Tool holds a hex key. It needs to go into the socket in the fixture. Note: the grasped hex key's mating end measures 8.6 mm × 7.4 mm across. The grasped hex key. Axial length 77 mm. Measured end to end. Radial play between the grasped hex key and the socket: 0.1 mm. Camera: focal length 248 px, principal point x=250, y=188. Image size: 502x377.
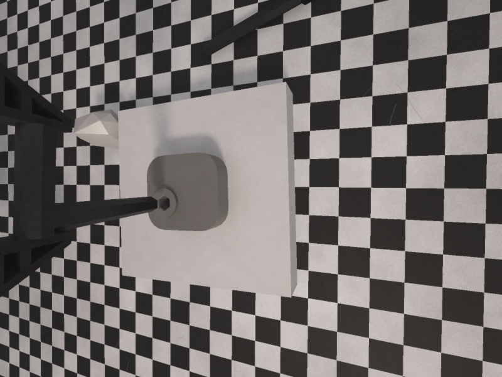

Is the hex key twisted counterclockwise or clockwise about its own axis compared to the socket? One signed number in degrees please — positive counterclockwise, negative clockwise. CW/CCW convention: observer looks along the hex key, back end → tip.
-2
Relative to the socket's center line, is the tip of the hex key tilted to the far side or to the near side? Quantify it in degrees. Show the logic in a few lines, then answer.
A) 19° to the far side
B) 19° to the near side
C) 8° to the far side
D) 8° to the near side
Tip at x=151, y=204
50 mm back along its center line: x=90, y=212
If it were straight, that would be at x=53, y=213
The difference has a component of 30.2 px to the near side
At about 1.89 px/mm, that's 30.2 / 1.89 = 16.0 mm
Its back end leans asin(16.0 / 50) = 19° that way, so its tip points to the far side
Answer: A
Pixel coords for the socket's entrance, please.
x=163, y=202
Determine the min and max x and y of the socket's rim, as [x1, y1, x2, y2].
[158, 195, 169, 209]
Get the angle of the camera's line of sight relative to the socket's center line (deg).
40
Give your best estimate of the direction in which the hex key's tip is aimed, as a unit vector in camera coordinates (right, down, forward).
[0.03, 0.00, 1.00]
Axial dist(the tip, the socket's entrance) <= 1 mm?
No
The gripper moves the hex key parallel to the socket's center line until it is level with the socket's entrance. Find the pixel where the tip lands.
x=163, y=202
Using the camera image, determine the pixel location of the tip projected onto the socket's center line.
x=151, y=204
